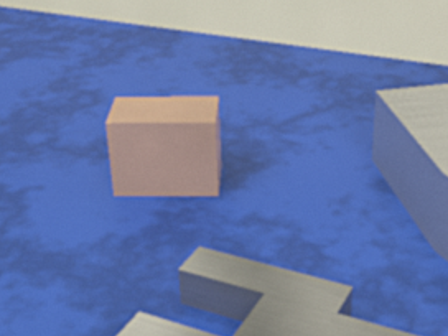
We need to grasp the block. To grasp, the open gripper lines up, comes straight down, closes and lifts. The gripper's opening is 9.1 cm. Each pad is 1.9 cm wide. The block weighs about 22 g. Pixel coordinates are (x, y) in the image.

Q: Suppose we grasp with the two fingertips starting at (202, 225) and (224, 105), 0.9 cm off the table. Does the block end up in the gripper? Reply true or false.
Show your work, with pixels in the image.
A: Way in: clear.
The fingers overlap it by 2.0 cm from their tips.
Width at the pads: 2.1 cm
Once gripped, the pads press on it head-on.
Weight: about 22 g
Center of mass: (166, 146), 1.6 cm horizontally from the middle of where it's gripped
The pads can hold that.
Answer: true
